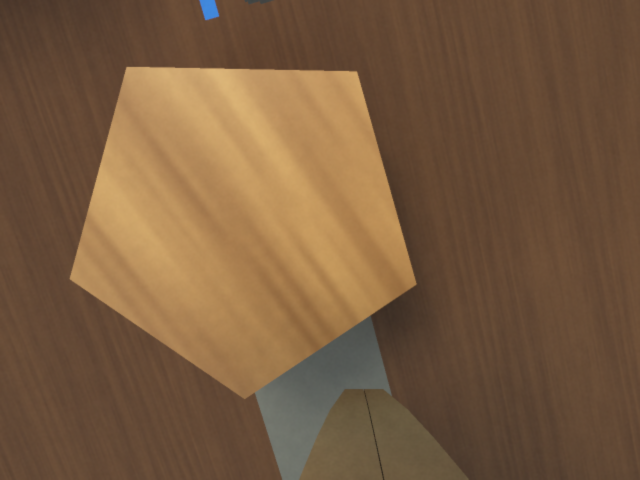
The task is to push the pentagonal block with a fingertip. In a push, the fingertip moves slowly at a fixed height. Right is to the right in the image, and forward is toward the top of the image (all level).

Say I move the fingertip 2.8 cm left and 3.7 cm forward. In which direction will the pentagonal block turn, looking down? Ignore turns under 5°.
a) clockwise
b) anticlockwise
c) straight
a

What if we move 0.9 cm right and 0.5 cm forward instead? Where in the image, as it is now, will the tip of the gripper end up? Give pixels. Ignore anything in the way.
(406, 376)

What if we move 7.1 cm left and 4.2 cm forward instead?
(14, 204)

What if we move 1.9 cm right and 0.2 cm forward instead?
(450, 389)

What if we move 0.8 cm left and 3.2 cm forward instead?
(324, 252)
